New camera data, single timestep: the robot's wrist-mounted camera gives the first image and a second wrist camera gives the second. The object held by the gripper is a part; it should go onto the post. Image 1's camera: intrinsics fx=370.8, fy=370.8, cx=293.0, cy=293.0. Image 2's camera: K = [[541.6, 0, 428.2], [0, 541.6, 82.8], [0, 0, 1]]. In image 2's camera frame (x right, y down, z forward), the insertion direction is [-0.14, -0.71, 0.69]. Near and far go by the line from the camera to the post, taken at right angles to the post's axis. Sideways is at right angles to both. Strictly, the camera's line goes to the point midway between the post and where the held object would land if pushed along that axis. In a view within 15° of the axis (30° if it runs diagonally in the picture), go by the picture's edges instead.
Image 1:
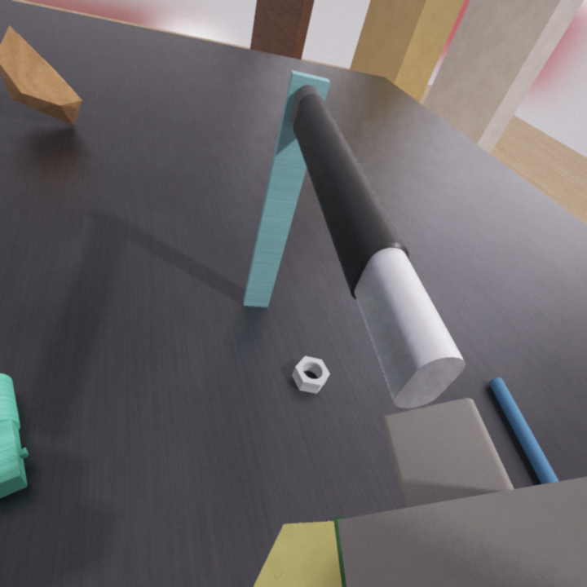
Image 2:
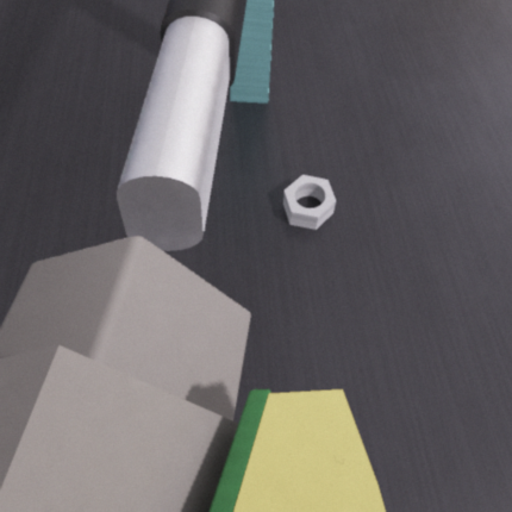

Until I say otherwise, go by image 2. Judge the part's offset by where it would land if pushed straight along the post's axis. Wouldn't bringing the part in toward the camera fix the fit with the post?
Yes
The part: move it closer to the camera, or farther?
Closer
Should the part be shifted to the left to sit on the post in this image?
Yes
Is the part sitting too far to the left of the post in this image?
No
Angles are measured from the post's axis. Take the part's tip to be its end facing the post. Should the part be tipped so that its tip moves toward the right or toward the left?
Its tip should move toward the left.
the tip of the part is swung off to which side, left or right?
right
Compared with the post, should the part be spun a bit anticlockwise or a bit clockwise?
clockwise
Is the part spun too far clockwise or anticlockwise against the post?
anticlockwise
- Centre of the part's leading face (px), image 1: (430, 435)
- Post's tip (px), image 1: (427, 384)
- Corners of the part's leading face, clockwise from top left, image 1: (379, 415), (472, 395), (471, 450), (397, 465)
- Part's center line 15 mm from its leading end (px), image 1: (467, 545)
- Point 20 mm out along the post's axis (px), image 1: (489, 521)
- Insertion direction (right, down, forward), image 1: [-0.14, -0.71, 0.69]
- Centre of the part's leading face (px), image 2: (152, 290)
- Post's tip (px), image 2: (162, 216)
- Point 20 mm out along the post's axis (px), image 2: (116, 416)
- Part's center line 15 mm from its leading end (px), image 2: (102, 451)
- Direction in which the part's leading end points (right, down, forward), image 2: [-0.07, -0.69, 0.72]
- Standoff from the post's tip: 6.6 mm
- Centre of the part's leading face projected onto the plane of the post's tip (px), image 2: (164, 236)
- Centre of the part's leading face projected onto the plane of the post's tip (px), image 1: (415, 398)
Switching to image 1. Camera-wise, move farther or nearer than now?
Nearer
